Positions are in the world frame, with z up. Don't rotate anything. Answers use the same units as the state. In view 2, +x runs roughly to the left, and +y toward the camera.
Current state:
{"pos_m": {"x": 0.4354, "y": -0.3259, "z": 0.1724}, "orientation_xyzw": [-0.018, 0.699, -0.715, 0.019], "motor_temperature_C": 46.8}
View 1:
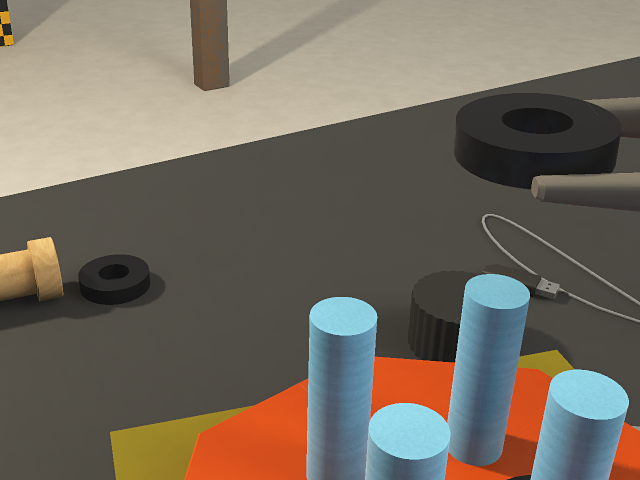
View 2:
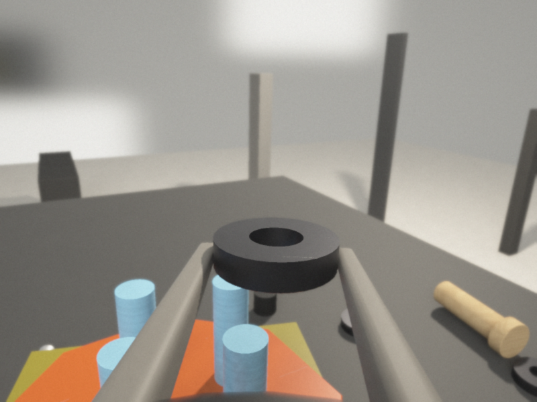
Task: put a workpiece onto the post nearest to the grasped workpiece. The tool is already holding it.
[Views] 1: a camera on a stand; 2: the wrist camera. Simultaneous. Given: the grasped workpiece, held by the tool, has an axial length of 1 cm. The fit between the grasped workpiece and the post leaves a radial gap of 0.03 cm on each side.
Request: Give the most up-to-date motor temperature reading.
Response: 46.8 C
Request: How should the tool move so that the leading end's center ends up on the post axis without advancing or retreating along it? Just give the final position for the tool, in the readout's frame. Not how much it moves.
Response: {"x": 0.4463, "y": -0.3328, "z": 0.1724}
